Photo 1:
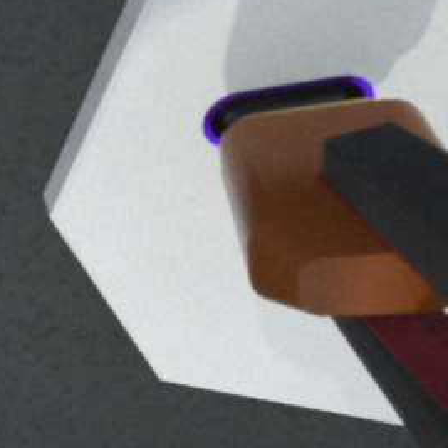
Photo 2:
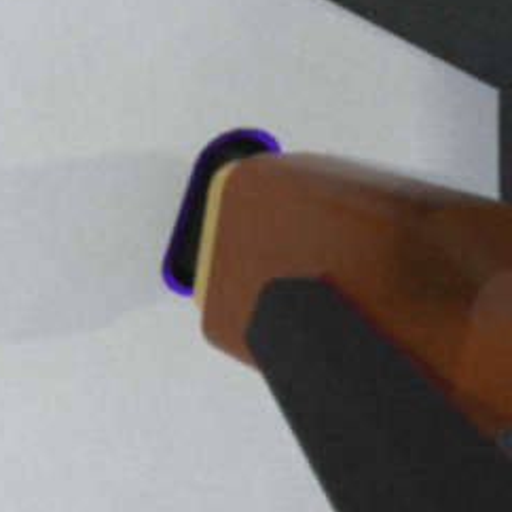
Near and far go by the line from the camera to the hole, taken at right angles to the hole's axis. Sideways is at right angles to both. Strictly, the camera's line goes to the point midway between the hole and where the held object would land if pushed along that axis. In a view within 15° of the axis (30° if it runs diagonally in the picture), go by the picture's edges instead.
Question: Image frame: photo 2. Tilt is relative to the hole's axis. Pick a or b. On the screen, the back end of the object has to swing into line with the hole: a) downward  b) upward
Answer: a
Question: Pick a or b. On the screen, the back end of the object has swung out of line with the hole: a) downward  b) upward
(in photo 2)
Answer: b
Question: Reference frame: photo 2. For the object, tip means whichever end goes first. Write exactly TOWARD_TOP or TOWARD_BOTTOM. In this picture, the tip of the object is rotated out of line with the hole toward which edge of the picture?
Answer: TOWARD_BOTTOM
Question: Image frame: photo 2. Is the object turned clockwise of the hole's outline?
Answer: No.
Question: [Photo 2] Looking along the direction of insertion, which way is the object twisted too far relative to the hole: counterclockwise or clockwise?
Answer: counterclockwise
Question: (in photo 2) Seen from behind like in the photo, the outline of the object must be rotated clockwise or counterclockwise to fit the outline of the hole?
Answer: clockwise
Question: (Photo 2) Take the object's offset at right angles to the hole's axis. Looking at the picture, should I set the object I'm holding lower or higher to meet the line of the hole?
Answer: higher
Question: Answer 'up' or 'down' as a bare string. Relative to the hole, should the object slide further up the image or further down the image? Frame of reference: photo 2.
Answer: up
